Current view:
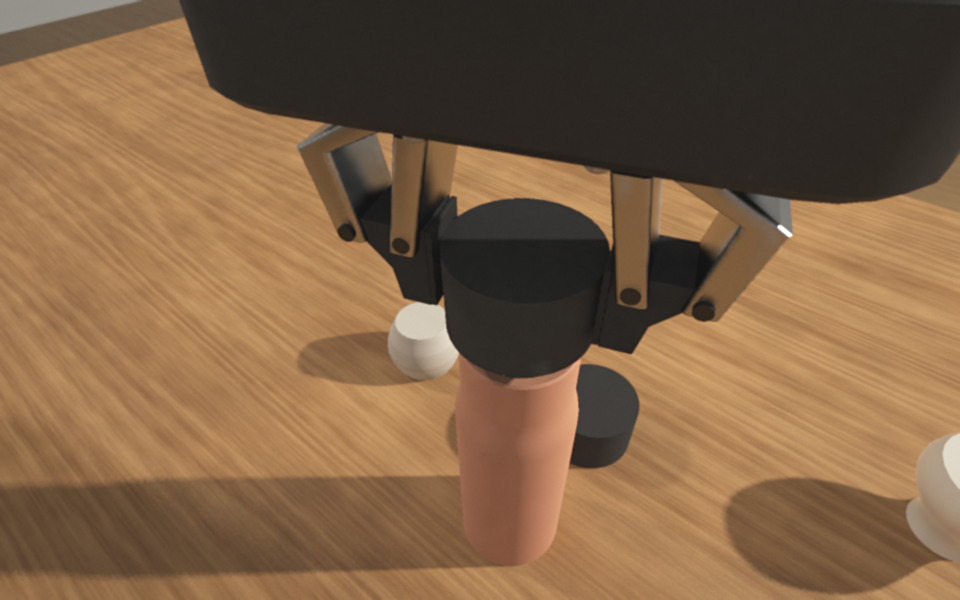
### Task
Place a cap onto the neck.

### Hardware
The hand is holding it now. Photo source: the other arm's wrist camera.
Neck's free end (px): [520, 338]
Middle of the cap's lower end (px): [520, 319]
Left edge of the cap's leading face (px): [446, 315]
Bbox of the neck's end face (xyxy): [460, 297, 580, 385]
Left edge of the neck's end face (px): [460, 334]
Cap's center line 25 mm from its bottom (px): [524, 248]
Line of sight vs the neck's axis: 42.7 degrees
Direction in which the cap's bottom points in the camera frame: [0.01, 0.72, 0.69]
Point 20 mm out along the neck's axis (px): [522, 286]
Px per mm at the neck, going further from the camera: 2.5
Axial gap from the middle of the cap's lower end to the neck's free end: 8.3 mm
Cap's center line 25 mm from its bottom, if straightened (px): [524, 248]
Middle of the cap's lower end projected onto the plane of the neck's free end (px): [519, 339]
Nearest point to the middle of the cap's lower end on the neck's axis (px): [521, 317]
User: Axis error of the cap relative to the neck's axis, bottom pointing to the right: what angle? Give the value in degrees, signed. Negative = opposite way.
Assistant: -0.1
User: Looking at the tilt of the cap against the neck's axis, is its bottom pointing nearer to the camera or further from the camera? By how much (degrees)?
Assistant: 0.0 degrees
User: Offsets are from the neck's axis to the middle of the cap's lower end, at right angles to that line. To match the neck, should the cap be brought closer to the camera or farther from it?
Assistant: Farther
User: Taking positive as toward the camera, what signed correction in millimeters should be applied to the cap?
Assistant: -0.6 mm
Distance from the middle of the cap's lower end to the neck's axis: 0.7 mm
